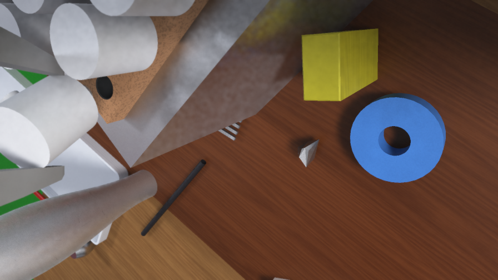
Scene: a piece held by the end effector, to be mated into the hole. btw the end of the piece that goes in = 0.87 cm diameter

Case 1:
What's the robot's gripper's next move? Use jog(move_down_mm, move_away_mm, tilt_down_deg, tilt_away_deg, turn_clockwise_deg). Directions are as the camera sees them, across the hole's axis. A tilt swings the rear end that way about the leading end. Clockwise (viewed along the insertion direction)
jog(-1.0, 1.4, -18, 10, 0)
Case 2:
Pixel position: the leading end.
(83, 93)
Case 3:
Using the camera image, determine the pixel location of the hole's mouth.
(104, 87)
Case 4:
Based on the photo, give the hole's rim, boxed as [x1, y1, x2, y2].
[96, 75, 112, 98]
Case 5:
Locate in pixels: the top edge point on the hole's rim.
(101, 75)
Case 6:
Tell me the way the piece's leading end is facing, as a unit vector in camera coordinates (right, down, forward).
[0.28, -0.53, 0.80]
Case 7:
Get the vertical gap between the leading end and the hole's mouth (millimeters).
11.3 mm
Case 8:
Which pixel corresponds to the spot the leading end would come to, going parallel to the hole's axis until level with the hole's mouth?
(107, 89)
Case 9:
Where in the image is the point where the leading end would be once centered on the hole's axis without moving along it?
(80, 91)
